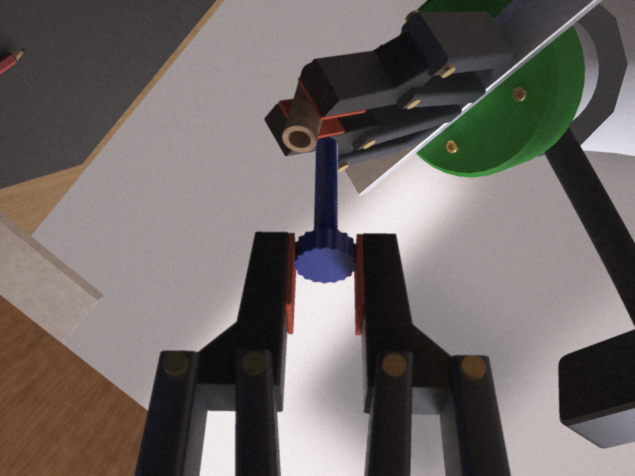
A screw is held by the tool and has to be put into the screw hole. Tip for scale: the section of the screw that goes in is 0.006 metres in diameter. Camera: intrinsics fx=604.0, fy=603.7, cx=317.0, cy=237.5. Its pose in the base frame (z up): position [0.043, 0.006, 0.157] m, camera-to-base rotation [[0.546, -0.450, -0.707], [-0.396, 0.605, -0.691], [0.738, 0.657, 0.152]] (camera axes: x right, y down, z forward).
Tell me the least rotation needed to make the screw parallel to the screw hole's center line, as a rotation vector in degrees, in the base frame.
[-7, -1, 3]
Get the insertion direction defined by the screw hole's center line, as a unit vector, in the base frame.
[0.00, -0.96, -0.29]
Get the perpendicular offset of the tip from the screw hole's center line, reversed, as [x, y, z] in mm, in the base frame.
[-4.1, 1.9, -6.1]
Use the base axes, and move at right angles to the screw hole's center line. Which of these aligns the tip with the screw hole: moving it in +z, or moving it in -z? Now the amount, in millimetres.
6.1 mm -z
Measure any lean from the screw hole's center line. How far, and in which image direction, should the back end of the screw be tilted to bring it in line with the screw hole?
8.3° to the left
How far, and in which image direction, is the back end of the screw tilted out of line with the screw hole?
8.3° to the right
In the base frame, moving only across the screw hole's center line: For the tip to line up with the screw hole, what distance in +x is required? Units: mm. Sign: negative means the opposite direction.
-4.1
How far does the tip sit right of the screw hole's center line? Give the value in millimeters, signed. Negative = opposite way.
7.5
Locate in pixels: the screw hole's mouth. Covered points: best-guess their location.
(299, 139)
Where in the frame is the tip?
(326, 144)
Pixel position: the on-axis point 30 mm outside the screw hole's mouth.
(277, 223)
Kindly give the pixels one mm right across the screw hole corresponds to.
3.7
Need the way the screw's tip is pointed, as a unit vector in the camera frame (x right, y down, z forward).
[0.02, -0.79, 0.61]
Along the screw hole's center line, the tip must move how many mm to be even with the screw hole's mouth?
0.5 mm
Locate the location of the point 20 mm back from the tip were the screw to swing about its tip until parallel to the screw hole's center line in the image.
(314, 198)
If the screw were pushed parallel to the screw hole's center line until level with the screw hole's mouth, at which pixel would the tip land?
(327, 142)
